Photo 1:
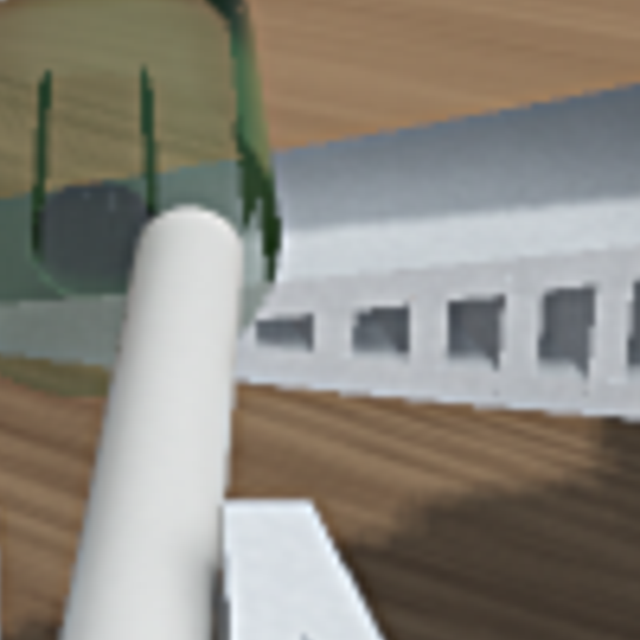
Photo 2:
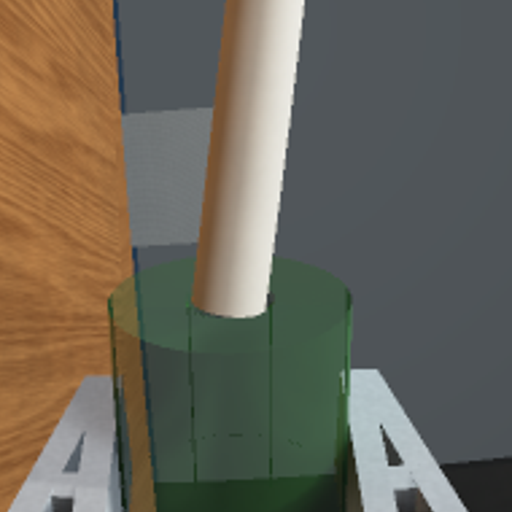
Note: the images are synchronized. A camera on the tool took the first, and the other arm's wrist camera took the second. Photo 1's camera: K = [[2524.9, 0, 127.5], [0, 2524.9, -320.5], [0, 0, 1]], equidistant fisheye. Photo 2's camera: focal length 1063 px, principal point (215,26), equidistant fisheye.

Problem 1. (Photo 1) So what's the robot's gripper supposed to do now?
Tilt the held piece's back end 4 degrees right and 8 degrees to the far side, pivoting on its tip. Move the held piece 5.5 mm left. Then push it straight in.
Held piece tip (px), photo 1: (189,258)
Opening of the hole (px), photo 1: (95,241)
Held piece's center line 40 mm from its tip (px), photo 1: (145,584)
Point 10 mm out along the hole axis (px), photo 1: (94,327)
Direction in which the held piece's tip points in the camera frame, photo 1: [0.07, -0.14, 0.99]
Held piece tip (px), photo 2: (228,304)
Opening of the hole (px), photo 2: (229,298)
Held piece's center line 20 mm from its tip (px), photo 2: (256,71)
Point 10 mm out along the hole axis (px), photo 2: (227,194)
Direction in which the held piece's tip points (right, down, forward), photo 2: [-0.11, 0.99, 0.08]
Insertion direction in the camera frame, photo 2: [0.03, 0.99, 0.16]
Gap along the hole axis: 2.0 mm
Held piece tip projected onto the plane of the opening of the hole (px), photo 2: (229,324)
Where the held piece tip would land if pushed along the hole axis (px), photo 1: (188,242)
